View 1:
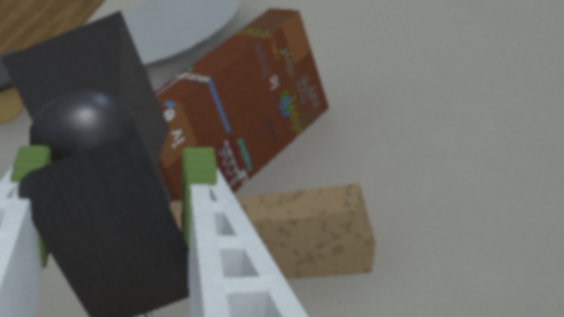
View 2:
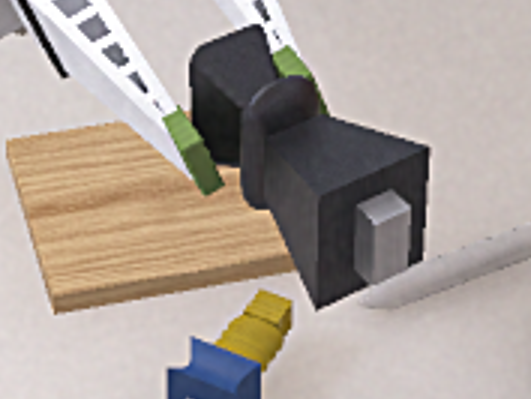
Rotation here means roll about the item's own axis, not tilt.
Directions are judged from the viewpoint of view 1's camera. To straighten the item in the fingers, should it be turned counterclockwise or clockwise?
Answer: clockwise

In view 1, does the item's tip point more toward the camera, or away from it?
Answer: away

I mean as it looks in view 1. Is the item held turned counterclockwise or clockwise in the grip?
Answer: counterclockwise

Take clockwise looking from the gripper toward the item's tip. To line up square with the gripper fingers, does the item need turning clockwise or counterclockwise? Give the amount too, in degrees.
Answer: clockwise, 20 degrees
